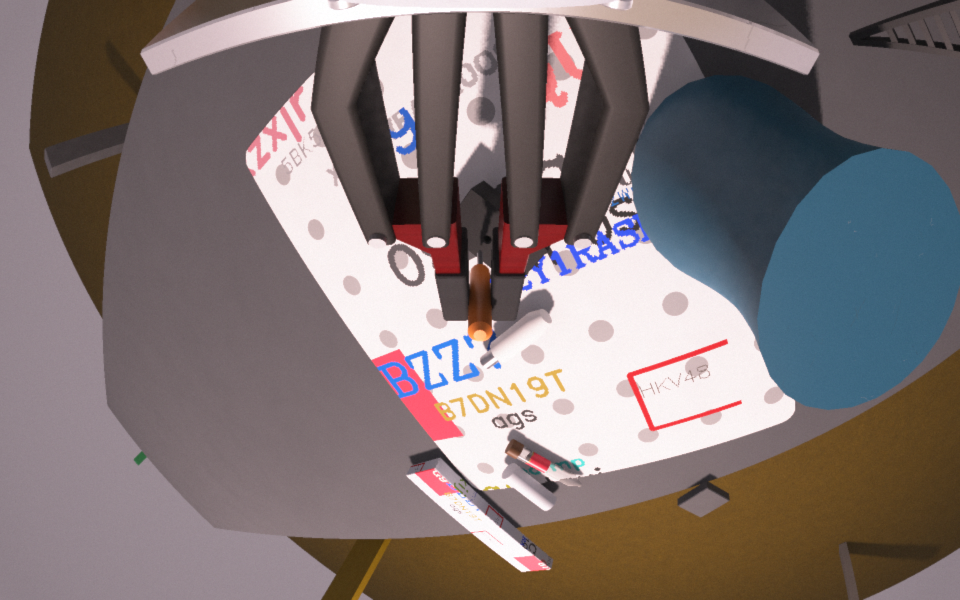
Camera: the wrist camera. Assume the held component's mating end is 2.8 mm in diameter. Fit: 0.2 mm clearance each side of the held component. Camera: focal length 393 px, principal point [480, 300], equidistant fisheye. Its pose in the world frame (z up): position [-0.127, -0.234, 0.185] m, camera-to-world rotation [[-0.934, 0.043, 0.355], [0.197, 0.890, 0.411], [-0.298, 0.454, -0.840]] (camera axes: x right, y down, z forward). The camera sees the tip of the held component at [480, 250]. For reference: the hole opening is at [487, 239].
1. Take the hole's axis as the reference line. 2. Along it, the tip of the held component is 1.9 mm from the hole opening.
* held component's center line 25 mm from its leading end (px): [480, 275]
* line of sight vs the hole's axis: 25°
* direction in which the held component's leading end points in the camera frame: [0.00, -0.52, 0.85]
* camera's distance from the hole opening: 18.3 cm
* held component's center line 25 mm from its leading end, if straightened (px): [461, 271]
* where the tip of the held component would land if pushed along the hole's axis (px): [481, 248]
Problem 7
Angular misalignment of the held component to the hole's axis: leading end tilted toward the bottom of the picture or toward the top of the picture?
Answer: up
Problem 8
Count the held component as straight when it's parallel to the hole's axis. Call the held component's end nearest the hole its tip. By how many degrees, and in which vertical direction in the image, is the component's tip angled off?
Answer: 3° up
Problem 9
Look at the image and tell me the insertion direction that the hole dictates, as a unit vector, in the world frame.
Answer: [0.00, 0.00, -1.00]
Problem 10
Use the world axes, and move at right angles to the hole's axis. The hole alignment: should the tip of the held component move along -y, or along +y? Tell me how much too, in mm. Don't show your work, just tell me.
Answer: -y, 4.4 mm
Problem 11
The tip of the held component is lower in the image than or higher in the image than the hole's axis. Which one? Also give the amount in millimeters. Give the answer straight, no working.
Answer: lower, 5.1 mm
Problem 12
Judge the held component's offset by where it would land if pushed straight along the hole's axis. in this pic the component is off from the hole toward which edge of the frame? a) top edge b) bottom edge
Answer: b
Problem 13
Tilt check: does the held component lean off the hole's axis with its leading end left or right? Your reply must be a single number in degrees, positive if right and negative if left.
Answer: -17
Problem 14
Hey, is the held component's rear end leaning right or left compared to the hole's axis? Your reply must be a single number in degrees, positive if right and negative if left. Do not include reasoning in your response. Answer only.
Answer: 17
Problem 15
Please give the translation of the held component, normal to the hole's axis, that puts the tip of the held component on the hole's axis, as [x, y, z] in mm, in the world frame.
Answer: [-3.9, -4.4, 0.0]
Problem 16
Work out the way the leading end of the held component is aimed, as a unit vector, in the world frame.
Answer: [0.28, -0.11, -0.95]
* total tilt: 18°
